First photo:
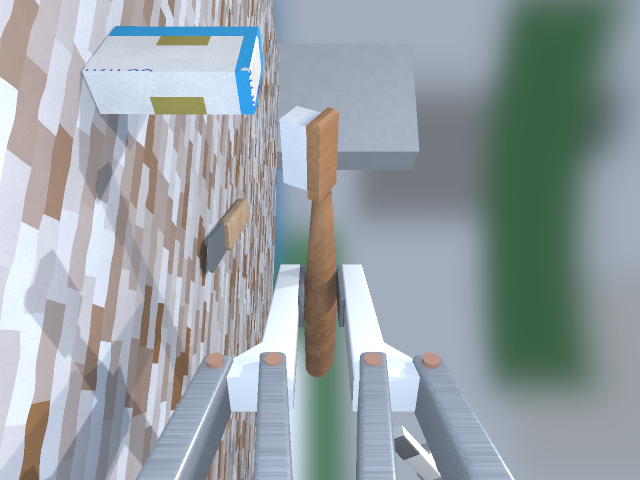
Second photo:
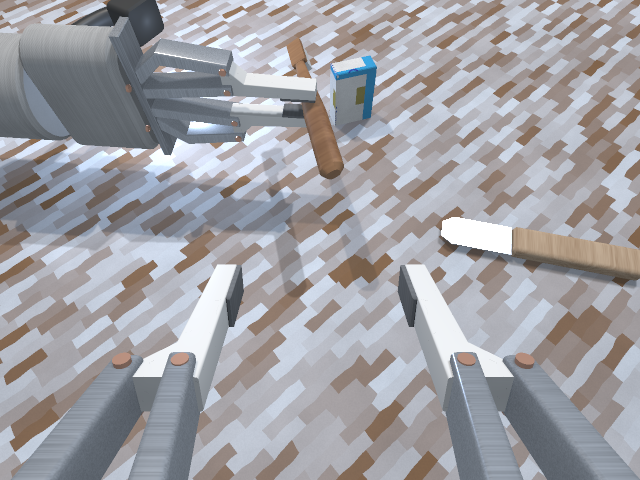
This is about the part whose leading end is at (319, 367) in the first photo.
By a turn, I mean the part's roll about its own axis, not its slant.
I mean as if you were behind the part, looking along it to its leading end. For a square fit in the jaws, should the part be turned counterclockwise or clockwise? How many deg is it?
30 degrees counterclockwise
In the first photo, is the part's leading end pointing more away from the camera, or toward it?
Away
